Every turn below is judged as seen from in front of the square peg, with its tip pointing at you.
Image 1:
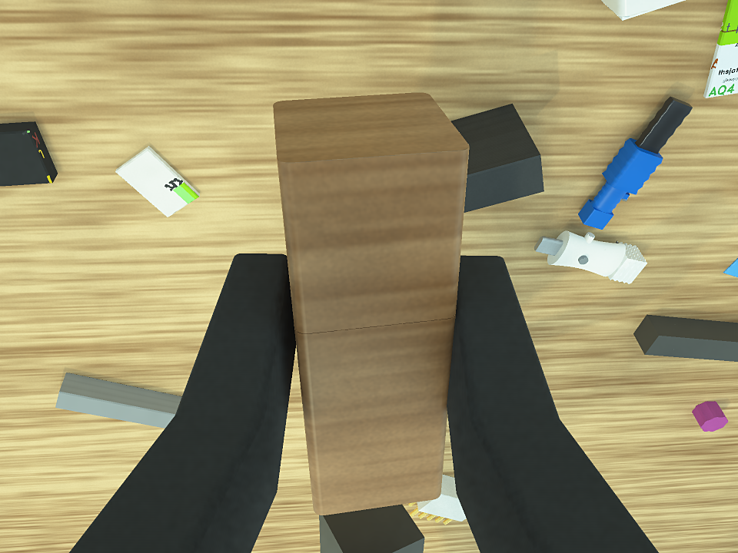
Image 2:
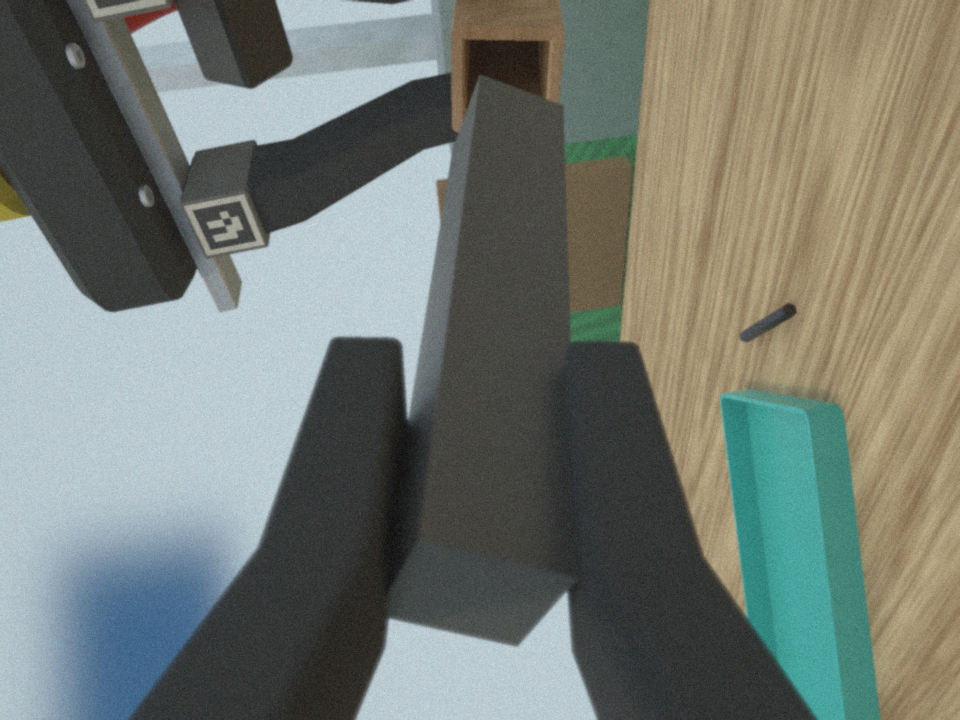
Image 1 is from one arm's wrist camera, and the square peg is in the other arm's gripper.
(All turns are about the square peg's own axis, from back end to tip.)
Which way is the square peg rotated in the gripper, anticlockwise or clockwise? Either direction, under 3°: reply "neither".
anticlockwise

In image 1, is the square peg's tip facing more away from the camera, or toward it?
toward
